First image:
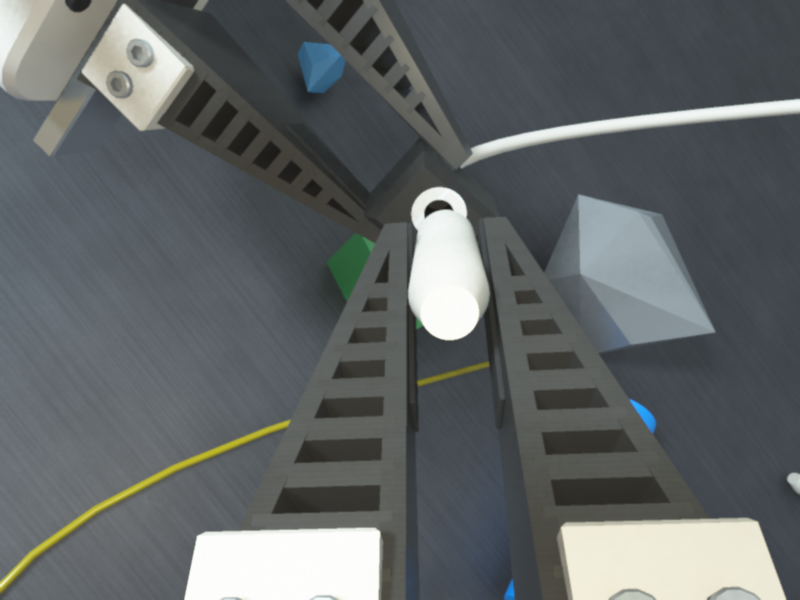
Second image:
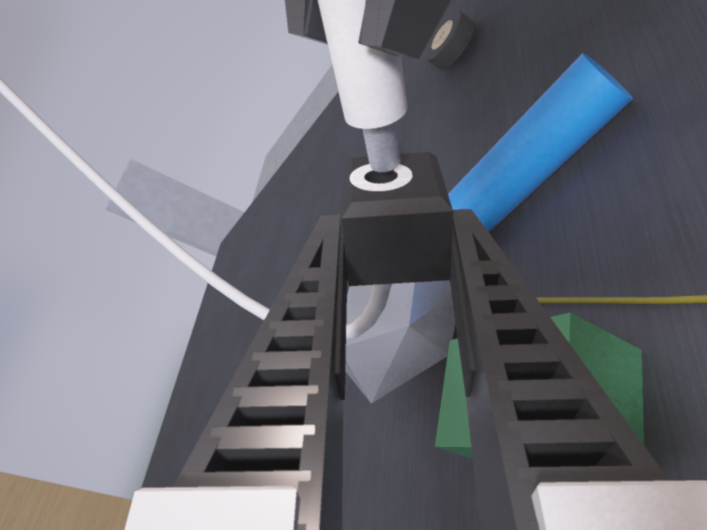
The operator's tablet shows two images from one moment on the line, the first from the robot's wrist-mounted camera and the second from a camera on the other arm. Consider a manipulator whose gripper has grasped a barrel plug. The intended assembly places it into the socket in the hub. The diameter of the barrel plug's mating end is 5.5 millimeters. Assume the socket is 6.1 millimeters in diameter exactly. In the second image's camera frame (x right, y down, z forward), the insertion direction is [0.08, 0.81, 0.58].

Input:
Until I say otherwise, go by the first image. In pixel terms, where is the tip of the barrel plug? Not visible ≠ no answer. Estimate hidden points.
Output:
(445, 226)
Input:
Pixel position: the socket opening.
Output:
(438, 213)
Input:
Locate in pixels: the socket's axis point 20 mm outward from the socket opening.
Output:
(441, 255)
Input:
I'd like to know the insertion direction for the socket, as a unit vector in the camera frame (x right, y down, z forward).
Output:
[0.04, -0.48, 0.88]
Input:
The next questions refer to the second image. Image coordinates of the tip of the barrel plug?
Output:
(385, 166)
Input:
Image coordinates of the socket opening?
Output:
(380, 176)
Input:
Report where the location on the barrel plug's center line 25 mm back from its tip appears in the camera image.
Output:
(360, 25)
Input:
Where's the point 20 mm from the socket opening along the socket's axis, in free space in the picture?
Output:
(375, 59)
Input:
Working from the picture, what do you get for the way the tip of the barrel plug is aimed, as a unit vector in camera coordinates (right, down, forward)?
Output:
[0.19, 0.71, 0.68]
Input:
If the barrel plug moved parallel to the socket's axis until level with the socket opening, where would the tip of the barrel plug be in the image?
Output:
(385, 169)
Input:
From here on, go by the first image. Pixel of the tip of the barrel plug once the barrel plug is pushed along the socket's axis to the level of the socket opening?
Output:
(445, 225)
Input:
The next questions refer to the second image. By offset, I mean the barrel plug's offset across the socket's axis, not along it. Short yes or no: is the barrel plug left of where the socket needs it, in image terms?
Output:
No
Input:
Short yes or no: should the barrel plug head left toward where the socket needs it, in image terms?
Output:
Yes
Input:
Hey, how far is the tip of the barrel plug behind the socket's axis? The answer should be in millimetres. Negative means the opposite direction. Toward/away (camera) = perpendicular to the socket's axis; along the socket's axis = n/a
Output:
2.7
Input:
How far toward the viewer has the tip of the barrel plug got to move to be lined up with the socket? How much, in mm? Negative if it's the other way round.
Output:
2.7
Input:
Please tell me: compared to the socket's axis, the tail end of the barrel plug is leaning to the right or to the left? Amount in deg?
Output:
Left, 6.5 degrees
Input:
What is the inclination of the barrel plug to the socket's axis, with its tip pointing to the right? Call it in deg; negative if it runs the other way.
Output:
6.5
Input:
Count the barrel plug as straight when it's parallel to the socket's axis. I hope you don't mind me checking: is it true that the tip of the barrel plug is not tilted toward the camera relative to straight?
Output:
Yes
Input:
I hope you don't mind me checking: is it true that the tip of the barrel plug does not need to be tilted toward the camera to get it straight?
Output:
No
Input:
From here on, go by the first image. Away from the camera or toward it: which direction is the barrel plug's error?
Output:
Away from the camera.
